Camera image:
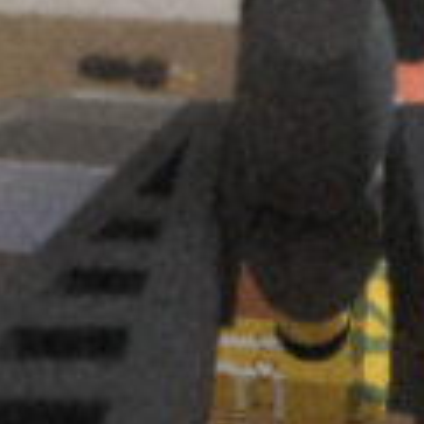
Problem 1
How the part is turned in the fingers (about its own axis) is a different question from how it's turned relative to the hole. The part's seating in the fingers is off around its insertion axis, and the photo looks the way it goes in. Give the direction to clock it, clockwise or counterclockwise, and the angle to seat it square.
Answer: counterclockwise, 3.4°
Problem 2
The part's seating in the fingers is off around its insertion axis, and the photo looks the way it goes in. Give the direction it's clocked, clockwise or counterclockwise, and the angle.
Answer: clockwise, 3.4°
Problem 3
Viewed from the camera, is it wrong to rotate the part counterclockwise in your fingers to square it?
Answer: No
